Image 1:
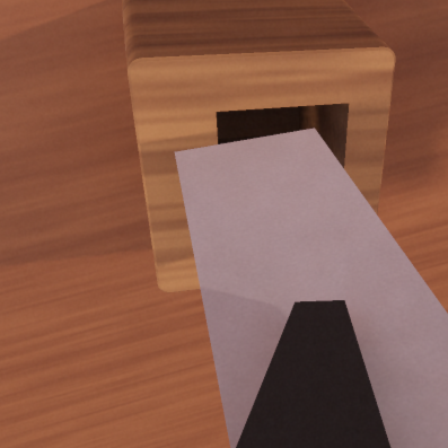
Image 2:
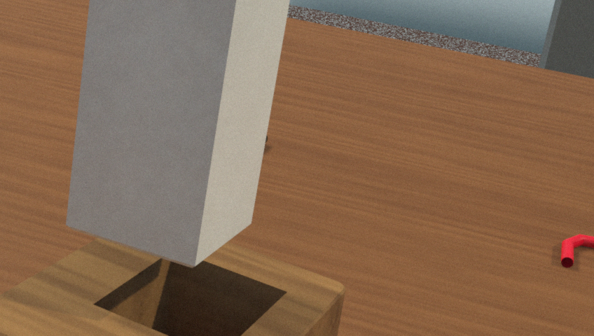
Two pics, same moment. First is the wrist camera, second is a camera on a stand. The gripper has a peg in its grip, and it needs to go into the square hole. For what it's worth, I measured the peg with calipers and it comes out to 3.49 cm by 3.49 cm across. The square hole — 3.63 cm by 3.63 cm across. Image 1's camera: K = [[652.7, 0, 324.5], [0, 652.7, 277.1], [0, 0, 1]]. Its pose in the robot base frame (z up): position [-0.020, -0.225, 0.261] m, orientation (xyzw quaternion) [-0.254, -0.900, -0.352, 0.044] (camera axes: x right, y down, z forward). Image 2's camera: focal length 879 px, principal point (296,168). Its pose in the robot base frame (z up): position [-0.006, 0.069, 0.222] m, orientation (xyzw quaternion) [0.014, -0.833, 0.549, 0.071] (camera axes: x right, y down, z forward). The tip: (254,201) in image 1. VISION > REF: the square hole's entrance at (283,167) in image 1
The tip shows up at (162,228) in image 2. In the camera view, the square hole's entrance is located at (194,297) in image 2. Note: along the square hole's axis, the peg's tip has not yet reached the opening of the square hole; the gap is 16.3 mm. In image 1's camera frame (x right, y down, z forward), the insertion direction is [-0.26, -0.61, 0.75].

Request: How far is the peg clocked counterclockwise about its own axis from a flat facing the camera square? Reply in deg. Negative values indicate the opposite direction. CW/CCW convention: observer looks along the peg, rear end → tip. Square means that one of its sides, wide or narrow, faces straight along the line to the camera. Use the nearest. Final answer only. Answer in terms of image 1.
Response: -12
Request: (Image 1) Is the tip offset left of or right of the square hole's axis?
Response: left
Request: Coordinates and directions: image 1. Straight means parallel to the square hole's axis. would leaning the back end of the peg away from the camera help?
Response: yes
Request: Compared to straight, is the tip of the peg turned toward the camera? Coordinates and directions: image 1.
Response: No
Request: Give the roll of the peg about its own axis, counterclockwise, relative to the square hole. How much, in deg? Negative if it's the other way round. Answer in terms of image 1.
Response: 6
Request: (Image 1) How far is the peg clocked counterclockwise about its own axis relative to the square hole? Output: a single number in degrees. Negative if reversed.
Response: 6
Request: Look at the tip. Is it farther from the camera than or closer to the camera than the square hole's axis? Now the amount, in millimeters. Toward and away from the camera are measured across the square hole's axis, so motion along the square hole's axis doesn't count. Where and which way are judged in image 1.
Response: 3.5 mm closer
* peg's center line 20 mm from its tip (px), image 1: (269,237)
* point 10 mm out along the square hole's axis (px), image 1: (291,185)
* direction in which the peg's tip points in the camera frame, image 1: [-0.26, -0.53, 0.81]
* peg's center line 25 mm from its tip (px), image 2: (175,136)
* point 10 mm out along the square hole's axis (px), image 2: (197,264)
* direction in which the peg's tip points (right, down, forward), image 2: [-0.17, 0.94, 0.29]
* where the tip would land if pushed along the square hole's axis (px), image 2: (157,283)
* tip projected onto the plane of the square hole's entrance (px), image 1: (244,170)
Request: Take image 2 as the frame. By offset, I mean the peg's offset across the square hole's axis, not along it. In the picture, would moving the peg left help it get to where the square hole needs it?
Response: No
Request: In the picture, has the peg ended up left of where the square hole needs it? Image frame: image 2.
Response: Yes
